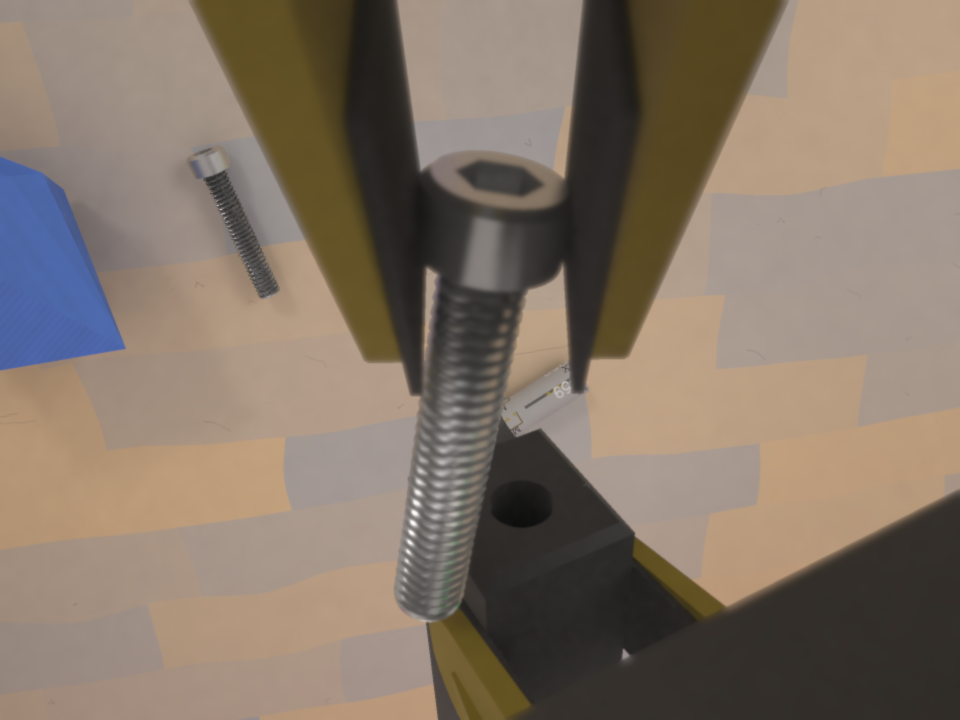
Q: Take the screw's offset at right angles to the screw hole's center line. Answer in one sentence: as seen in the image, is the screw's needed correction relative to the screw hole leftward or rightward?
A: Its needed correction is rightward.

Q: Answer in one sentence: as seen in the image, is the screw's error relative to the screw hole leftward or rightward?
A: Its error is leftward.

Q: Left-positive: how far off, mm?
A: 12 mm

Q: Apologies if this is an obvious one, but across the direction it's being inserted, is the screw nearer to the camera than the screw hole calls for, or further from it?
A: nearer

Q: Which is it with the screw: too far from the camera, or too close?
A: Too close to the camera, 14 mm.

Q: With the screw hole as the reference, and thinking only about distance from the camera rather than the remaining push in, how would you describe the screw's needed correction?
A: Further from the camera

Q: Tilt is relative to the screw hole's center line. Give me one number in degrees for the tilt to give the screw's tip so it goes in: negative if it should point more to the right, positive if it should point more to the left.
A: -11°
